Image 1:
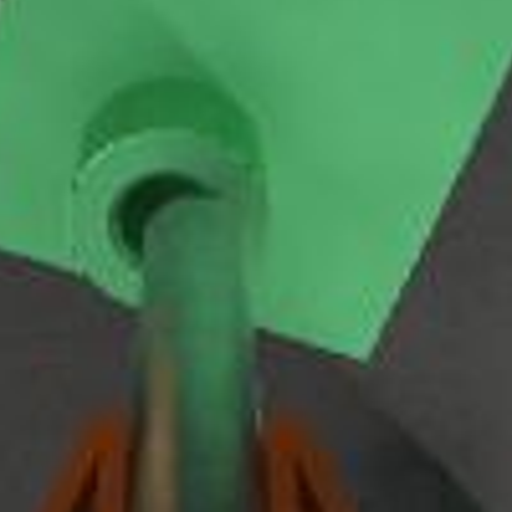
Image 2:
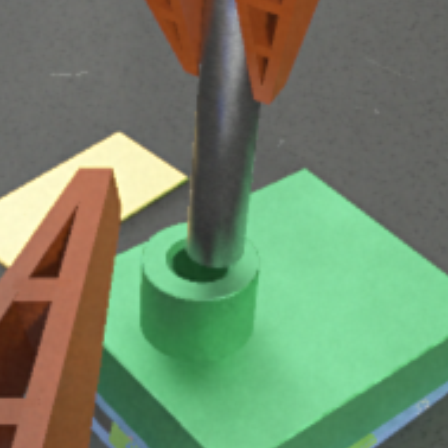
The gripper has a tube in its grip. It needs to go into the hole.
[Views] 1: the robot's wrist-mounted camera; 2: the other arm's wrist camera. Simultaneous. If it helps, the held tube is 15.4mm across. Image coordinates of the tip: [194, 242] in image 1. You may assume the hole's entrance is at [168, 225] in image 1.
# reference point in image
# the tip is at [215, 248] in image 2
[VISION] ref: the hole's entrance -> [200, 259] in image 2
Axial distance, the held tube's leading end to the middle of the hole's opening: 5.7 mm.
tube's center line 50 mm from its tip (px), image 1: [196, 434]
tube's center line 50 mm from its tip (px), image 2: [230, 89]
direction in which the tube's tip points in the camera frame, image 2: [-0.13, 0.80, 0.58]
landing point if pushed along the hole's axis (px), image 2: [214, 264]
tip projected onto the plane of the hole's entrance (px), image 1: [194, 225]

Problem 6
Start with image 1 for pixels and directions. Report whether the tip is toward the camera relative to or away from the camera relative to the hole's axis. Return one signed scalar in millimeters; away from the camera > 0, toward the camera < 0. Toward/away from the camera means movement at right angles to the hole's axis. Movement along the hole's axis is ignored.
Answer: 0
